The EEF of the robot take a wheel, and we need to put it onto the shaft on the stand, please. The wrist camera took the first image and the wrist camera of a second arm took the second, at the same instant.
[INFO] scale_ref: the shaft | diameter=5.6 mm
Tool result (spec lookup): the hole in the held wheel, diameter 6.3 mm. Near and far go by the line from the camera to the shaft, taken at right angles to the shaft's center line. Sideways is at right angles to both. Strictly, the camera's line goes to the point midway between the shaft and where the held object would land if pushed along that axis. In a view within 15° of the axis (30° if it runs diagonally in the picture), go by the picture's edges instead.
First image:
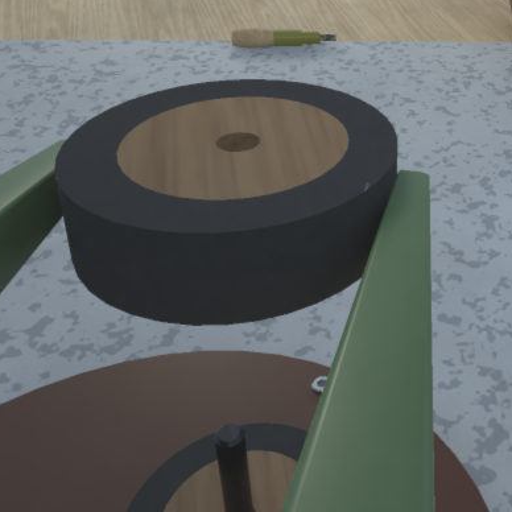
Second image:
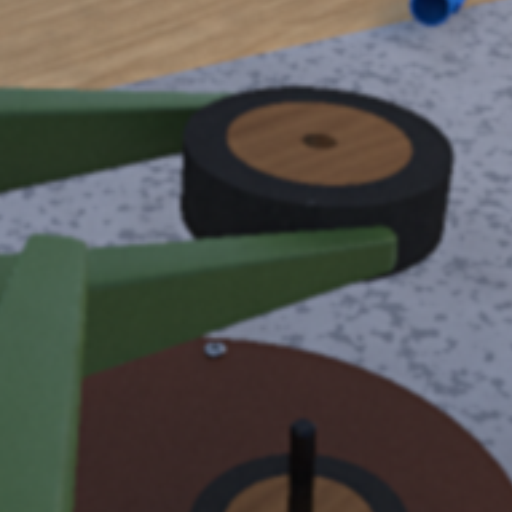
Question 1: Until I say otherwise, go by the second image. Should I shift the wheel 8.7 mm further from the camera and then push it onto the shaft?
No. Swing the wheel's rear end 3° to the left, pivoting on its leading end. Then make that move, and guide it straight on.
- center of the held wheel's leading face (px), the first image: (244, 226)
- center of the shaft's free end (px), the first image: (229, 432)
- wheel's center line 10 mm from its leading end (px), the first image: (240, 172)
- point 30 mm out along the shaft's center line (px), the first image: (214, 320)
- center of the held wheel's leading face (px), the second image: (312, 217)
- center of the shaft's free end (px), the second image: (303, 424)
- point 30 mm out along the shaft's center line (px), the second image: (307, 301)
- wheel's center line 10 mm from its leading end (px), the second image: (316, 168)
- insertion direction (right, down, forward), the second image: [-0.04, 0.89, 0.45]
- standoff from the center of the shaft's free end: 54.0 mm
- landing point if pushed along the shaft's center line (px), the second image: (303, 452)
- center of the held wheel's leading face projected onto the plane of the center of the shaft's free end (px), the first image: (266, 448)
